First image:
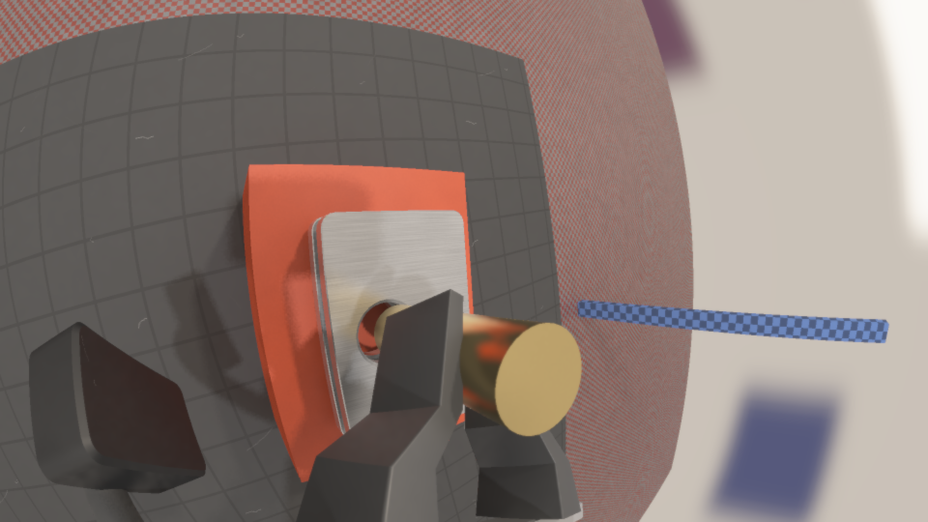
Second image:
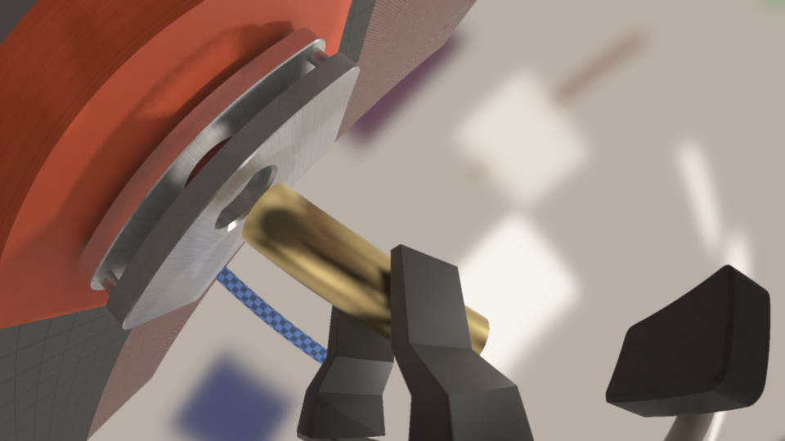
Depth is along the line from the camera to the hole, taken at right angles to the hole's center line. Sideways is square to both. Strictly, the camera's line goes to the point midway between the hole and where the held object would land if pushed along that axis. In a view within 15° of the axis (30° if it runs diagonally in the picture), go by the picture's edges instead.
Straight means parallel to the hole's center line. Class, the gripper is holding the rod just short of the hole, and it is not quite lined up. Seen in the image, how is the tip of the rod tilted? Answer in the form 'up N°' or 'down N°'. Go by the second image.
down 6°

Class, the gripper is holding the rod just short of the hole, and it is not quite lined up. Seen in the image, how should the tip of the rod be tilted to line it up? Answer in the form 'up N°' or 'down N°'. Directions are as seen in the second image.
up 6°

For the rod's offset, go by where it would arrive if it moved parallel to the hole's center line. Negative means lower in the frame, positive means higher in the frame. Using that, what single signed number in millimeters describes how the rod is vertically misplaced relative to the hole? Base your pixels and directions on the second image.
+1 mm

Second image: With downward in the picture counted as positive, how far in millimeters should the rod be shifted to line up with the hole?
+1 mm

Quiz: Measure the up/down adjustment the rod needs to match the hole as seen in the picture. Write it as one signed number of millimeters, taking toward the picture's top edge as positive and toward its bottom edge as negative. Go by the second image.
-1 mm

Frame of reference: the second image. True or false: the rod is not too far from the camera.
False

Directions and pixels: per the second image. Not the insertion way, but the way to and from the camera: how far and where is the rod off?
2 mm too far from the camera

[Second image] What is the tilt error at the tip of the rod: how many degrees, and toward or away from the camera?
9° away from the camera

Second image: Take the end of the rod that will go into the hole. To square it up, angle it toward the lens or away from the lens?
Toward the lens
